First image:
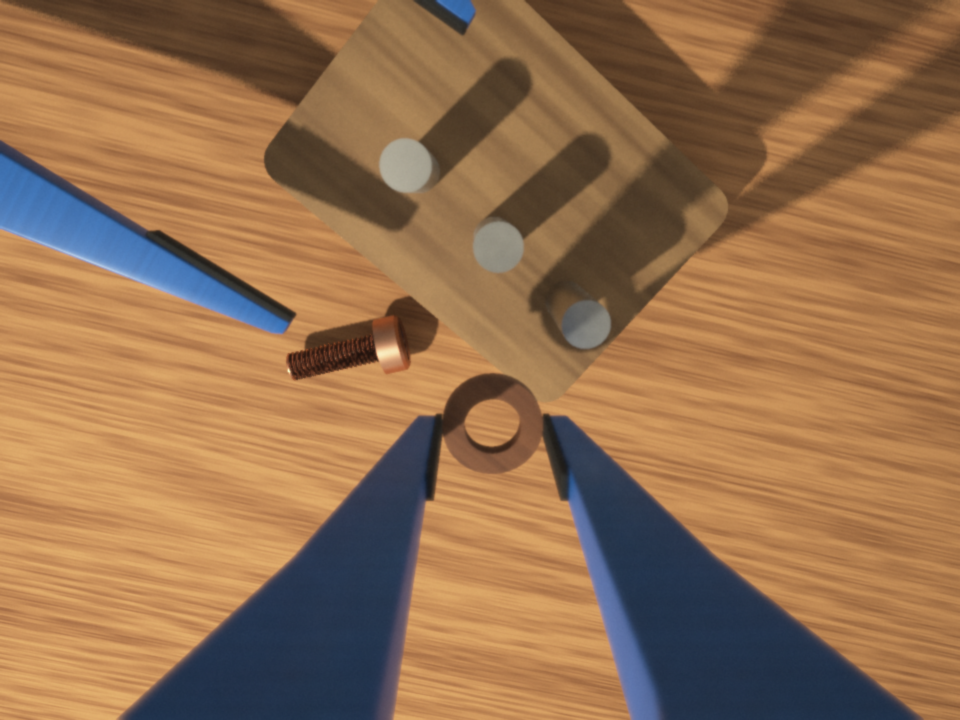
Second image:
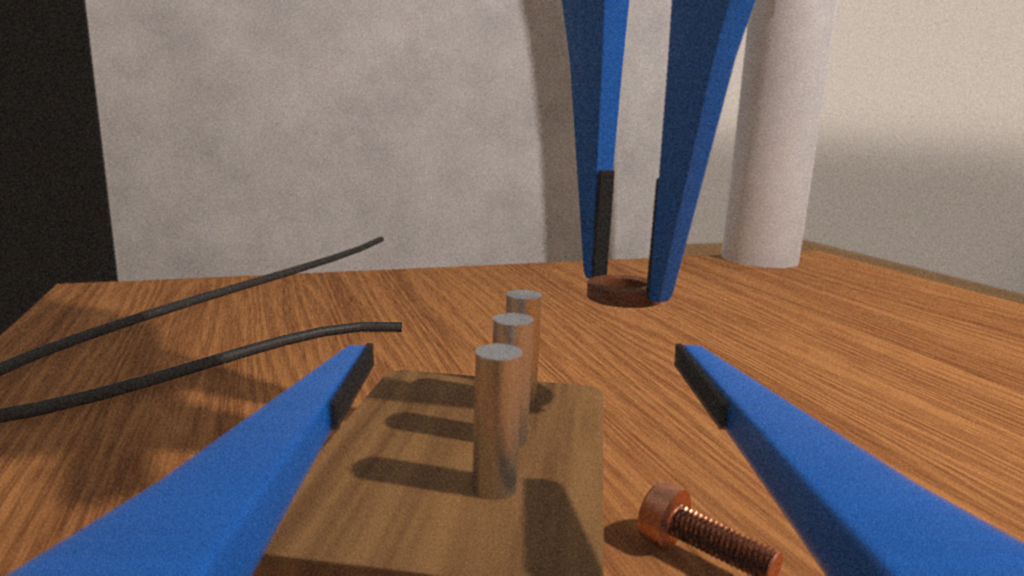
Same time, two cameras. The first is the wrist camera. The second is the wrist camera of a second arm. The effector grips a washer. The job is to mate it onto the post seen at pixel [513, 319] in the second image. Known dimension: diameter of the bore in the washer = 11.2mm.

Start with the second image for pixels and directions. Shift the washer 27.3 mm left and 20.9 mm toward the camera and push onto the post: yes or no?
Yes. It's already straight, so go ahead.
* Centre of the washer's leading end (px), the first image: (491, 420)
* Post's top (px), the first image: (498, 247)
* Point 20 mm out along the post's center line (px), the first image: (502, 256)
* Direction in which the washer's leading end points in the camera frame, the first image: [-0.03, -0.23, 0.97]
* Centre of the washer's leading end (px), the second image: (624, 298)
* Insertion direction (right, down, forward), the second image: [-0.04, 0.97, 0.26]
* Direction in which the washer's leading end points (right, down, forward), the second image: [-0.02, 0.97, 0.24]
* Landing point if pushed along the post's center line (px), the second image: (623, 302)
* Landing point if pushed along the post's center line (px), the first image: (491, 418)
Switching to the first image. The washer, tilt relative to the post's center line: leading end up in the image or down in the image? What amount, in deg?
Down, 0.2°
